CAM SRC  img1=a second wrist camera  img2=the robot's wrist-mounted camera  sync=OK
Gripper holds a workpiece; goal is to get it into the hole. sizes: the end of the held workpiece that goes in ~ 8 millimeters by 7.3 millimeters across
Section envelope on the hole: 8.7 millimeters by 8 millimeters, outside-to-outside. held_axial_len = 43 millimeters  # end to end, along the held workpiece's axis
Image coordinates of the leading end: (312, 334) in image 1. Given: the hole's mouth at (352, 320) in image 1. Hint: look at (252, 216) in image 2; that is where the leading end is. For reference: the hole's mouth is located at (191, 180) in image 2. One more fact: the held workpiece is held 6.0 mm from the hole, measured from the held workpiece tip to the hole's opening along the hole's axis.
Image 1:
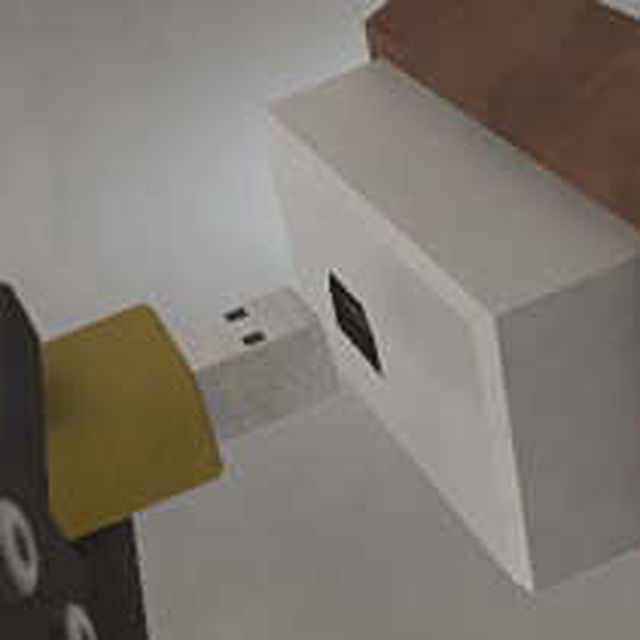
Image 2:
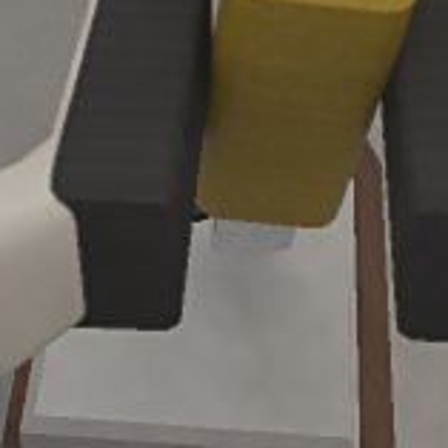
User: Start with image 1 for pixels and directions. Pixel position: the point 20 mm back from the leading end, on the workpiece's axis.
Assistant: (99, 421)
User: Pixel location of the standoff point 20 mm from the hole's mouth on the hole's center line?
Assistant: (157, 402)
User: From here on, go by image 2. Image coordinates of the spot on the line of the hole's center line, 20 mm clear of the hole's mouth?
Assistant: (205, 72)
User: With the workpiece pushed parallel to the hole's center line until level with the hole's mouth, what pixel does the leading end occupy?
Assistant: (246, 244)
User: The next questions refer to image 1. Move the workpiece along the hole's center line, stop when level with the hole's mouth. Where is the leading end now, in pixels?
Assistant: (376, 307)
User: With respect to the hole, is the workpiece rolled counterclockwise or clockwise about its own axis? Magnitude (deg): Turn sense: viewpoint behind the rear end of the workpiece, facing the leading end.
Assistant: clockwise, 1°
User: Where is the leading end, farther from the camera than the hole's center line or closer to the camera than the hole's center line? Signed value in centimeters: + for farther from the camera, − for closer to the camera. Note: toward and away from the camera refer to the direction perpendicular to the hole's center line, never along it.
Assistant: -0.85
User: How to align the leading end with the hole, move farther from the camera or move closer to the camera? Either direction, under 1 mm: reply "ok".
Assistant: farther
